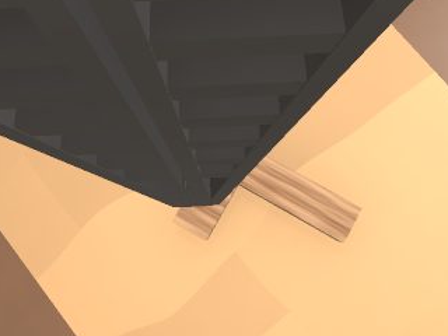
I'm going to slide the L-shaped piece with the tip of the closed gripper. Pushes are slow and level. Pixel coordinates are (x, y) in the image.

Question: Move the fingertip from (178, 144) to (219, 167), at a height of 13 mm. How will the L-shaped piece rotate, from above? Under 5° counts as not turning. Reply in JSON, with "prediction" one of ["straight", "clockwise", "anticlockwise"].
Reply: {"prediction": "straight"}
